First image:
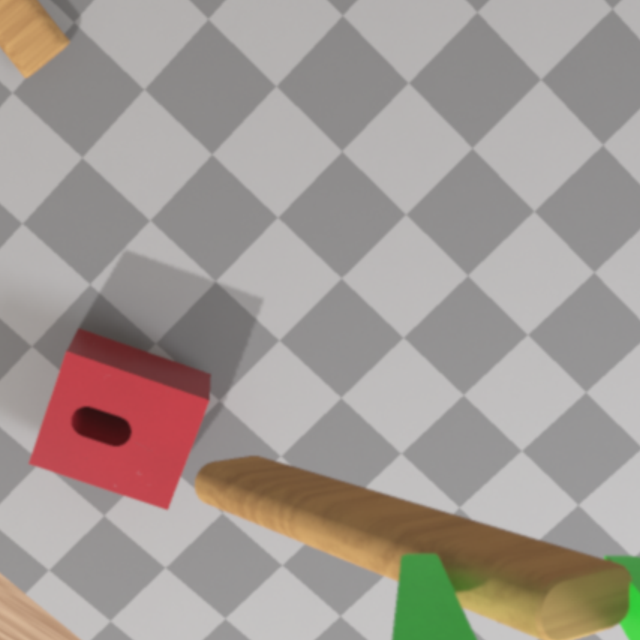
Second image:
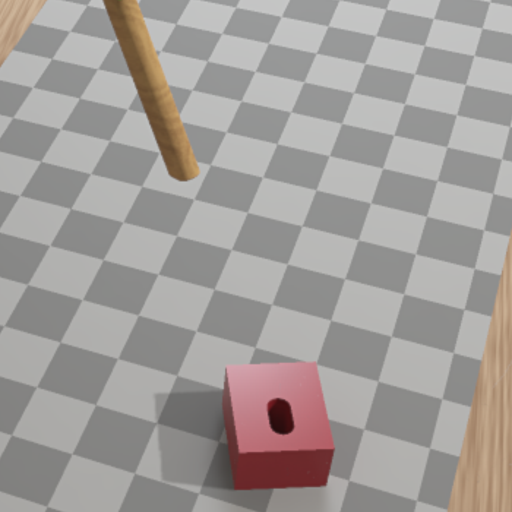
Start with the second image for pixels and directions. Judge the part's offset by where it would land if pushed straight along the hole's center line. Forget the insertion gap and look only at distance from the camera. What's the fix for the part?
Move it toward the camera.
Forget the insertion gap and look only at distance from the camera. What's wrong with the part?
Too far from the camera.
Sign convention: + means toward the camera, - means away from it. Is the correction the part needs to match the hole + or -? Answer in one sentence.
The correction is +.
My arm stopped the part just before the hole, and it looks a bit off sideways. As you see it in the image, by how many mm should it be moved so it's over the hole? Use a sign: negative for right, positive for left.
-36.7 mm
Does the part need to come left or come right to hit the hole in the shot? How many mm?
Right, 36.7 mm
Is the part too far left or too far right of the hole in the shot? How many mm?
Left, 36.7 mm
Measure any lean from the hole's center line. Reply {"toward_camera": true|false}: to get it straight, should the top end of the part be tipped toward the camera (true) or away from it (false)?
{"toward_camera": true}
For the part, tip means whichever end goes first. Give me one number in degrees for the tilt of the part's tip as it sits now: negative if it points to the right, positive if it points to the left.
-24°
